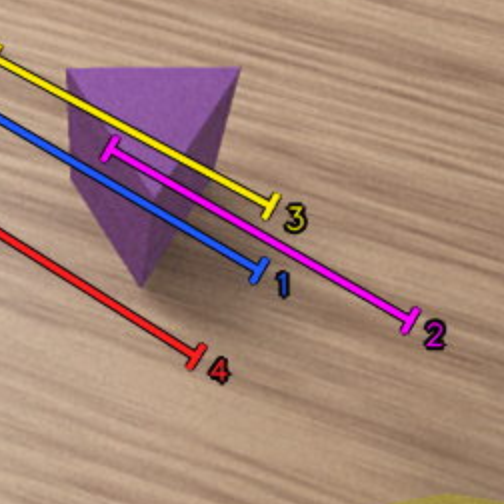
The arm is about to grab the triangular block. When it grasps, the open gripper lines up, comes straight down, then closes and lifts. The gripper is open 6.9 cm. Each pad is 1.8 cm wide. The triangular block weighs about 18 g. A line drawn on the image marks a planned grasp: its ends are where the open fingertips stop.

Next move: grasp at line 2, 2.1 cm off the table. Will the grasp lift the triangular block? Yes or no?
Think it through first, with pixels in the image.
Open fingertips: (109, 148) and (410, 320)
Way in: a finger hits the triangular block at (93, 110).
Answer: No
